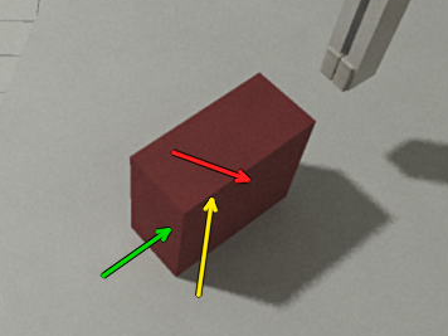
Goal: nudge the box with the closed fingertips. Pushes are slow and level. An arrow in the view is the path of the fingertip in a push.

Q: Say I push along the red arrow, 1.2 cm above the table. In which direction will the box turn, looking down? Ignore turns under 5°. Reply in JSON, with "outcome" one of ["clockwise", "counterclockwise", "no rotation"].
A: {"outcome": "clockwise"}
